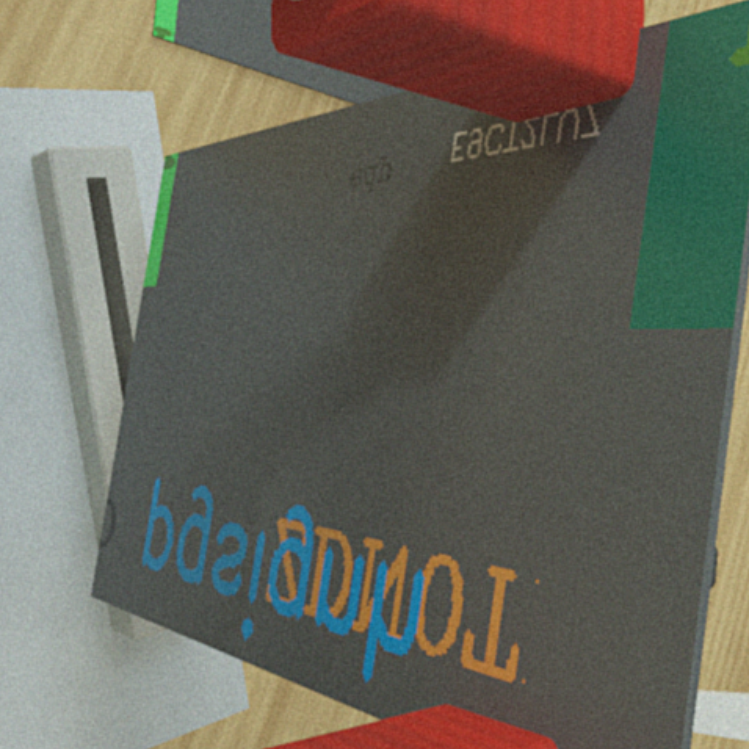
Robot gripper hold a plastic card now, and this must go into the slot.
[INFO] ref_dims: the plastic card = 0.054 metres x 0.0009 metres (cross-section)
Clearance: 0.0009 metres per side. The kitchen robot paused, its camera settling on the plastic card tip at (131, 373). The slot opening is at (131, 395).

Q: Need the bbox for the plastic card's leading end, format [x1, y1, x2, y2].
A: [91, 167, 169, 584]
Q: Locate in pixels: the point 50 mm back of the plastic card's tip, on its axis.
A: (382, 386)
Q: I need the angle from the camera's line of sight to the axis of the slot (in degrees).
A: 21.5°
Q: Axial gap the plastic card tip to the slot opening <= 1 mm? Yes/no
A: no
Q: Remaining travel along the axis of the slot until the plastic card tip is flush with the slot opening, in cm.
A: 0.85 cm
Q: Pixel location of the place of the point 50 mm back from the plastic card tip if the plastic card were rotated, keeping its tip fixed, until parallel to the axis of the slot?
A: (359, 373)
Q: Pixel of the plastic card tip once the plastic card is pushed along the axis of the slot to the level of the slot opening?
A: (105, 373)
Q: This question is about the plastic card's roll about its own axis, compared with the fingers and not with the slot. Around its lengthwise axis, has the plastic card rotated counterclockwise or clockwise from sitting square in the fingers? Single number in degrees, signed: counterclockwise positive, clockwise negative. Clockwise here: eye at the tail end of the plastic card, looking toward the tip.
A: -7.6
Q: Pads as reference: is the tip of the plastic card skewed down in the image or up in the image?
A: up
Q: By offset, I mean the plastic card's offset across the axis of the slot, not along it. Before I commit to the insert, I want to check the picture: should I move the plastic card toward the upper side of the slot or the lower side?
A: Move it toward the lower side in the picture.
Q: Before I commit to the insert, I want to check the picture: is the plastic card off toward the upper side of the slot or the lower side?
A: It's off toward the upper side in the picture.
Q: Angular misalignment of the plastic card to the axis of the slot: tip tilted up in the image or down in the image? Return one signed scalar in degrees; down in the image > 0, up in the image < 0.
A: -1.2
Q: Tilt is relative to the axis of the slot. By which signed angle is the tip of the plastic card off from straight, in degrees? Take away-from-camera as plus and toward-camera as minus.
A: -2.7°
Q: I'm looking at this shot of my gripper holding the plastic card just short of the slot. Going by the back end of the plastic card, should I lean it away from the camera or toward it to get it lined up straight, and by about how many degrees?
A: Toward the camera, 2.7°
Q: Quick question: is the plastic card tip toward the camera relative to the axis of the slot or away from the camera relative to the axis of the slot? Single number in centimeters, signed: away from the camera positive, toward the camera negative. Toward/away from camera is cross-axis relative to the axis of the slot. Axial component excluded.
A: -0.35
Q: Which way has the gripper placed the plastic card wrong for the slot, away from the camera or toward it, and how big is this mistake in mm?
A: Toward the camera, 3.5 mm.
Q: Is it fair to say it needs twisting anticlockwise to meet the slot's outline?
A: Yes
